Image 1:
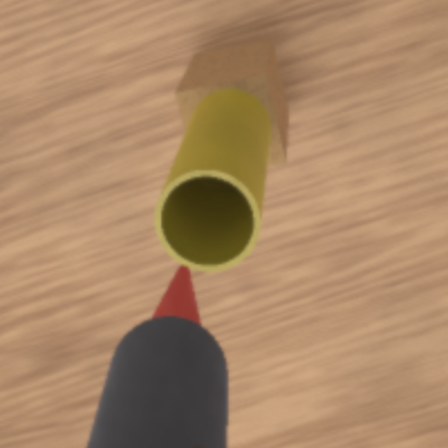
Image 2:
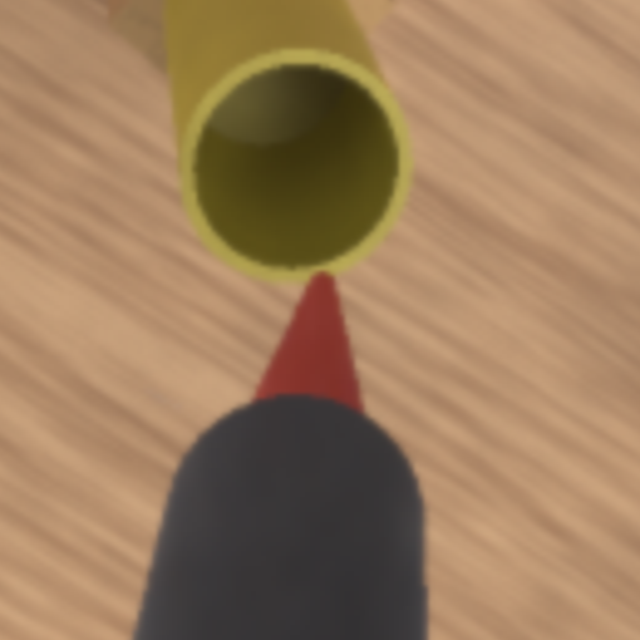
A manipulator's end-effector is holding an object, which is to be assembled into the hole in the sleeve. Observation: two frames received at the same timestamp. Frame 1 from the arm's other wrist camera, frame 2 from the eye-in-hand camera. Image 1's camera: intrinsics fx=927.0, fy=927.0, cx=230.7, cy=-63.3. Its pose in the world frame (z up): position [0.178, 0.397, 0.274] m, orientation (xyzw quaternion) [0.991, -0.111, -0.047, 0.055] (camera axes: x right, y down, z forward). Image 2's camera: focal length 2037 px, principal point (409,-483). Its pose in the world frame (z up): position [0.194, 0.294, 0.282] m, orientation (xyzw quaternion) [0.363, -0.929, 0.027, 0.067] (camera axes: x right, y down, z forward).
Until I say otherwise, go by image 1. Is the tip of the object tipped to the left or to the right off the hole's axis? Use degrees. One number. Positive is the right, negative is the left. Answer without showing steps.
-3
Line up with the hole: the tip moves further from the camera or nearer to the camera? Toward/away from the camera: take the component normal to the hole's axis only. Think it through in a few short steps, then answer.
Image 1: tip at (183,271), hole at (207,221)
Image 2: tip at (322,285), hole at (296,166)
Let g be the gap along the axis, d the offset away from image 1's camera, and s the offset to the right in image 1
s ≈ -1.9 mm
In image 1 it looks 9.0 mm out along the axis: 0.42 g + 0.91 d + 0.01 s = 9.0
In image 2 it looks -0.6 mm across the axis (right is positive): 1.0 d - 0.08 s = -0.6
Solving: g = 23.1 mm, d = -0.8 mm
Answer: further
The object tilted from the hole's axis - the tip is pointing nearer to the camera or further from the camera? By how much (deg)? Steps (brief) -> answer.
If it were straight, the object would be seen about 28° from end-on
It's seen about 20° from end-on
Its back end leans 28 - 20 = 8° nearer to the camera, so its tip points further from the camera
Answer: further, 8°
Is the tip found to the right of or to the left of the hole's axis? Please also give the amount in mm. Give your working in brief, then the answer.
Tip at (183,271), hole at (207,221)
Gap along the axis ≈ 23.3 mm
Pushed straight in, it lands at (198,215)
Its miss has a component of 9.6 px to the left
Scale that way ≈ 5.05 px/mm
Offset = 9.6 / 5.05 = 1.9 mm
Answer: left, 1.9 mm
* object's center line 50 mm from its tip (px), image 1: (162,422)
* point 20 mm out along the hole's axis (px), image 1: (195,268)
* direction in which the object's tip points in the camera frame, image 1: [0.00, 0.00, 1.00]
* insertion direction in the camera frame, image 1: [0.08, -0.12, 0.99]
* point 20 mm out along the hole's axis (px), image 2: (318,244)
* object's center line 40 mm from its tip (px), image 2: (293,539)
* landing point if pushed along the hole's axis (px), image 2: (296,188)
